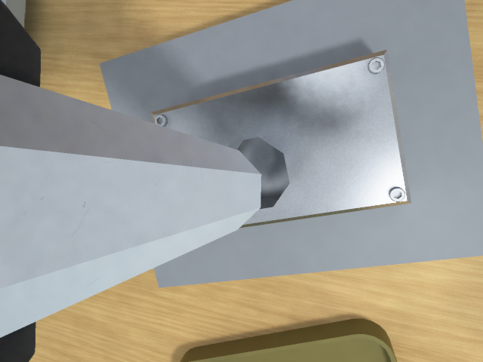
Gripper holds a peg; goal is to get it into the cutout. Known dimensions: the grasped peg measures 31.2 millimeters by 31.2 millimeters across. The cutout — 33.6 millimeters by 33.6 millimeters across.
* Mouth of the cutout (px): (251, 175)
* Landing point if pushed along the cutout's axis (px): (240, 178)
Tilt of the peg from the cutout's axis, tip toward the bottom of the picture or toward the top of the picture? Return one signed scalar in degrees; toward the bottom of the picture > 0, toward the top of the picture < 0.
10
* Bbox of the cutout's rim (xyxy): [216, 137, 288, 210]
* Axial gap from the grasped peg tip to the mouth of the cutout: 26.3 mm
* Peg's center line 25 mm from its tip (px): (198, 191)
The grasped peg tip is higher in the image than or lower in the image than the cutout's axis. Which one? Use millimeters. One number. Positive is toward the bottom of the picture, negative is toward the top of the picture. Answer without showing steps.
2.0
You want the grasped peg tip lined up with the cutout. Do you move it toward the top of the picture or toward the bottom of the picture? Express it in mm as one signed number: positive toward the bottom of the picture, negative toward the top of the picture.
-2.0
